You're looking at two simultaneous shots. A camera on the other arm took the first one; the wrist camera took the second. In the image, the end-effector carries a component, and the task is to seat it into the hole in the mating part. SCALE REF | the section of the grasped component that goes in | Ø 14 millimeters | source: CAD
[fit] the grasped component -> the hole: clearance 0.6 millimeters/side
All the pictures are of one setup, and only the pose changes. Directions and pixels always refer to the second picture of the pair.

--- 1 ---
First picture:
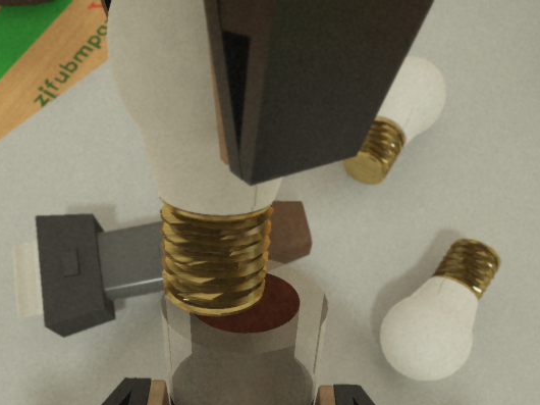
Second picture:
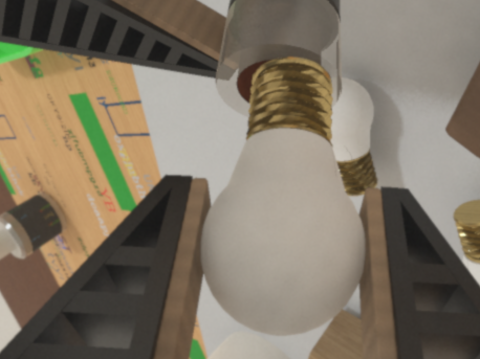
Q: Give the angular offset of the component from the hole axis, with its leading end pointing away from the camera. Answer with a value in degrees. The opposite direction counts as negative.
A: -2
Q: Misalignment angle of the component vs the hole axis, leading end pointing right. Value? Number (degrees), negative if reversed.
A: 0
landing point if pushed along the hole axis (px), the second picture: (292, 76)

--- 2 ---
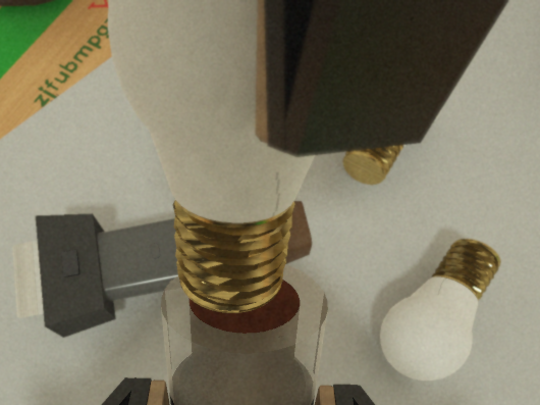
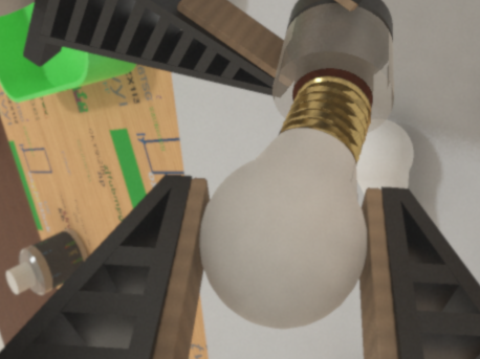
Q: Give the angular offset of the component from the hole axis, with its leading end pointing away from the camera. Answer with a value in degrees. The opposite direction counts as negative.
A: 3
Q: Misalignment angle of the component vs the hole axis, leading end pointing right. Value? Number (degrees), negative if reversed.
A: 10
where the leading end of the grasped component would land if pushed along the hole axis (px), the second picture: (336, 92)
